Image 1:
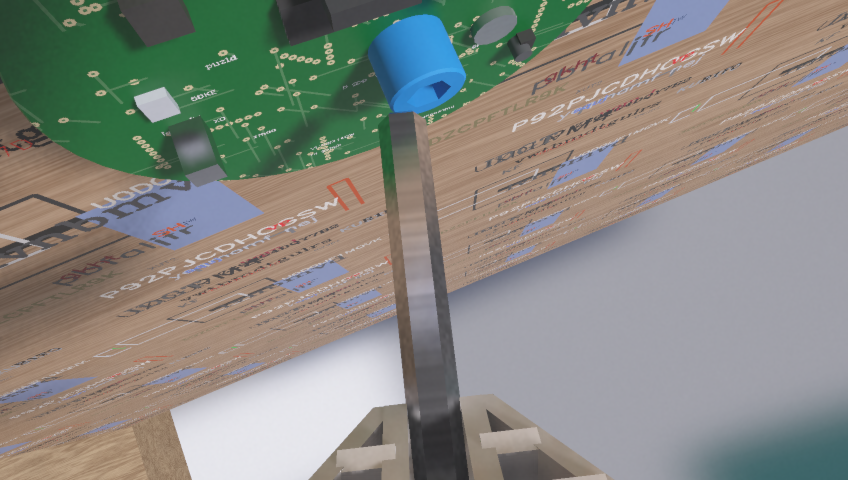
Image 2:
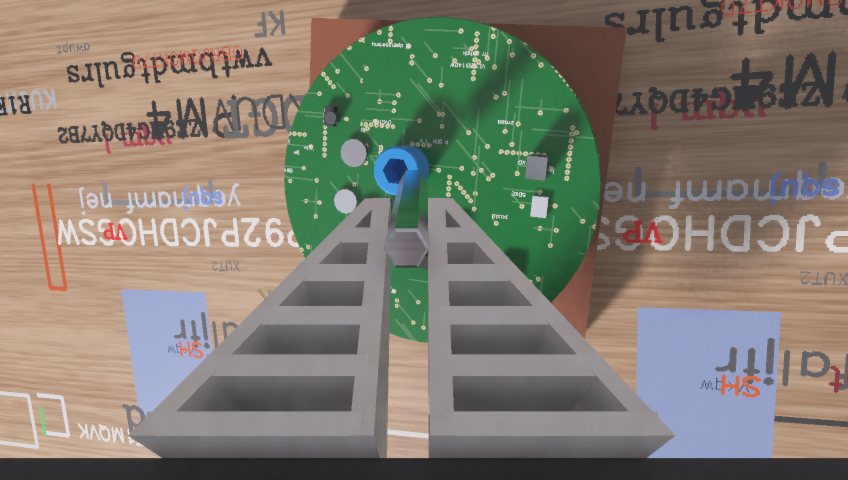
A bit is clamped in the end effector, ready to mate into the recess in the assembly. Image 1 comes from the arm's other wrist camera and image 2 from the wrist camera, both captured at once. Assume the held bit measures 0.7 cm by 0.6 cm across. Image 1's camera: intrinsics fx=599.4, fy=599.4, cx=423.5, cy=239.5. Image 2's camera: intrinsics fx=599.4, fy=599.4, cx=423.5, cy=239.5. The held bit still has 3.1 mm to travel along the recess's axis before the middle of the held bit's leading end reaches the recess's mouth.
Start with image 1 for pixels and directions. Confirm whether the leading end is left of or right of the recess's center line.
left
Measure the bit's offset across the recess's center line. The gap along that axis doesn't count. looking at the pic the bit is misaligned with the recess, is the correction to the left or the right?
to the right
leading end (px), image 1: [401, 119]
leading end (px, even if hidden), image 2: [413, 181]
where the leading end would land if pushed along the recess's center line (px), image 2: [416, 180]
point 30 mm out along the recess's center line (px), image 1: [510, 278]
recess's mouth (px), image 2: [395, 171]
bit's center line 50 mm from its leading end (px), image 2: [408, 230]
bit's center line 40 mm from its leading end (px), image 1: [433, 405]
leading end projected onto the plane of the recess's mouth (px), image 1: [393, 101]
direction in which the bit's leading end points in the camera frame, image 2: [0.00, -0.26, 0.97]
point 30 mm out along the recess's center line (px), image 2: [349, 182]
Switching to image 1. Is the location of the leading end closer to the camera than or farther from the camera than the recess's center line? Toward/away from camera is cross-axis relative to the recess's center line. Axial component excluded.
closer
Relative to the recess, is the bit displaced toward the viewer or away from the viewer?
Toward the viewer
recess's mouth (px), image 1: [429, 94]
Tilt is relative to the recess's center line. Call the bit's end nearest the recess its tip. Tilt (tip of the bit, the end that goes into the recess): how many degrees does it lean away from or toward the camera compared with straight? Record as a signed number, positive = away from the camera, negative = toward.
6°
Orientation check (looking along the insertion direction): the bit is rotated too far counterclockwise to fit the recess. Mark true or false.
True
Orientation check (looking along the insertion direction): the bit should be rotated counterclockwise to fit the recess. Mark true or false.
False
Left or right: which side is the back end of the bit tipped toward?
Left
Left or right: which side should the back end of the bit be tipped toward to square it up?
Right
